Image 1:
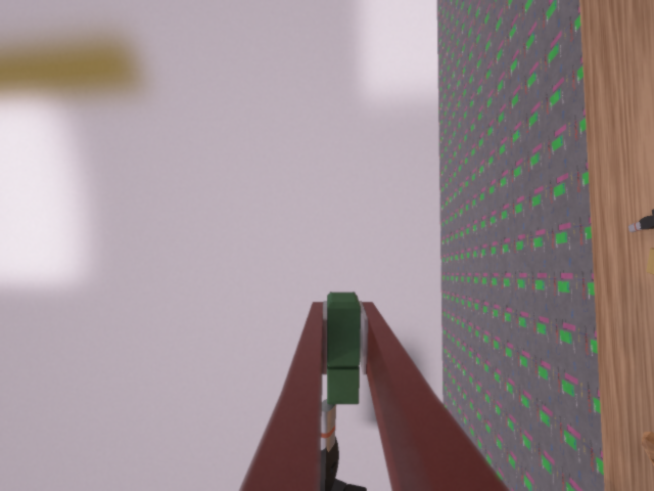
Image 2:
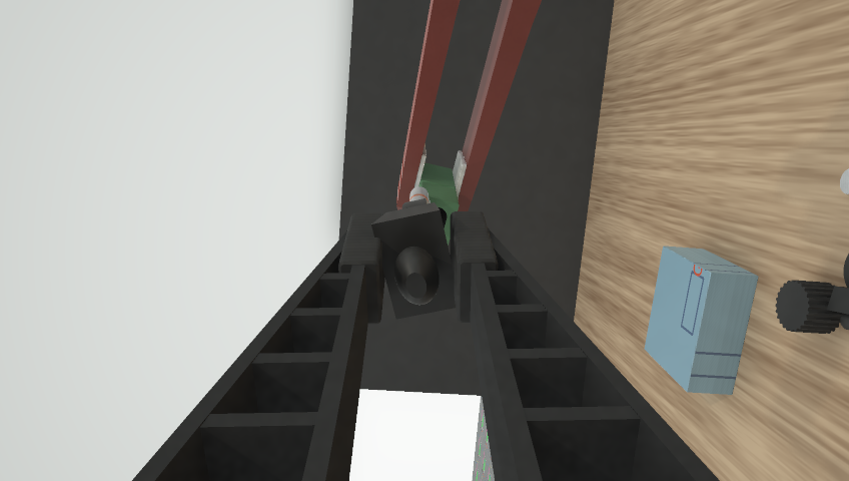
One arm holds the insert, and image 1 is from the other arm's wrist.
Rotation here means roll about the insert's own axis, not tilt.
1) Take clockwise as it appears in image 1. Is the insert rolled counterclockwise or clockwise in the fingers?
clockwise
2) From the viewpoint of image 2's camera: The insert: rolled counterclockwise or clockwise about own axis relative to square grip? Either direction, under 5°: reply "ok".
counterclockwise
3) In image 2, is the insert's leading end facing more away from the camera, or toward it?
away
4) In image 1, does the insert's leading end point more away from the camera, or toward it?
toward
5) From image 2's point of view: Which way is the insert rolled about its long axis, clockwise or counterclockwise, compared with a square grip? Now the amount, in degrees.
12° counterclockwise
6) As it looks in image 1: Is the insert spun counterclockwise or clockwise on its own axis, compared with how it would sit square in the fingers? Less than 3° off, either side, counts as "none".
clockwise
